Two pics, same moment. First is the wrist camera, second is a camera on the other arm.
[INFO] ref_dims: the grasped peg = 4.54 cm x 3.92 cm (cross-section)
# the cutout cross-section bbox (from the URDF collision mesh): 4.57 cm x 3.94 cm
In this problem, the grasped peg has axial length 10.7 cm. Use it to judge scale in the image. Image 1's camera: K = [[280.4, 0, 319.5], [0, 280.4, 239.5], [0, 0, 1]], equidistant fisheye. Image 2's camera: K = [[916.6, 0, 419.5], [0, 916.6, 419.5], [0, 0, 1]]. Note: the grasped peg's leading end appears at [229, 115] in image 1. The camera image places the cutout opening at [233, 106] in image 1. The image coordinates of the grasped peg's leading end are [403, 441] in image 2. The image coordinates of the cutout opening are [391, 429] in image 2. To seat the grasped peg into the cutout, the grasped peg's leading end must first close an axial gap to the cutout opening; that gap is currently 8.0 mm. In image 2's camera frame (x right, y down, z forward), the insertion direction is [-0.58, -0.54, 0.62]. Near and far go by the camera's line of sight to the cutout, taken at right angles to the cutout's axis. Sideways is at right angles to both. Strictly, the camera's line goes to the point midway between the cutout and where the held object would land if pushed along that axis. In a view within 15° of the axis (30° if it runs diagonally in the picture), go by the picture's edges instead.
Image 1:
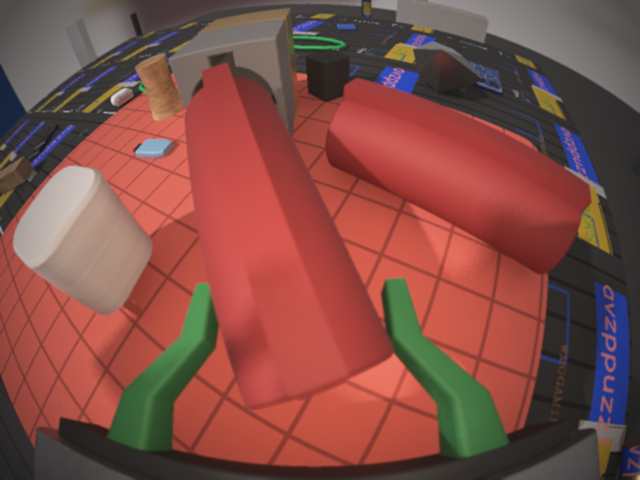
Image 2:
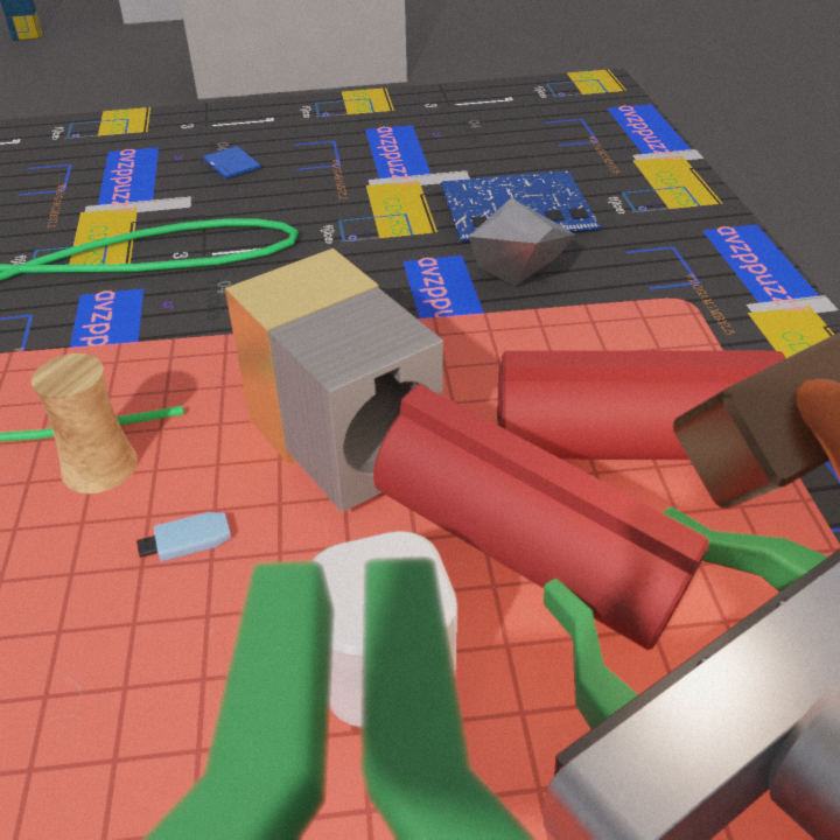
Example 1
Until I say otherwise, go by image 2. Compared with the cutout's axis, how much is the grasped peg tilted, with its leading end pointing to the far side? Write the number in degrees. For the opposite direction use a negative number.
-17
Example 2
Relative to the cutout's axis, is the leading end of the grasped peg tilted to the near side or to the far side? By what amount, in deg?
Near side, 17 degrees
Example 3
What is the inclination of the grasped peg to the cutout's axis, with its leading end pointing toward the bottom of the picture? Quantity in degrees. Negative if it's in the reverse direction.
14
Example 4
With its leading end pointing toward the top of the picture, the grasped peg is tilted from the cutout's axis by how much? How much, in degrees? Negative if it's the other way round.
-14
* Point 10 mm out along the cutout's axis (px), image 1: [228, 118]
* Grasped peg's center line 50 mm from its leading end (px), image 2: [524, 509]
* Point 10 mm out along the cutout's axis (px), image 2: [406, 444]
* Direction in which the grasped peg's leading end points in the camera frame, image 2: [-0.82, -0.45, 0.35]
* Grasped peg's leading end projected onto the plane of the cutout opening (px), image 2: [391, 429]
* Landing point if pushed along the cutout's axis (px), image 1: [233, 106]
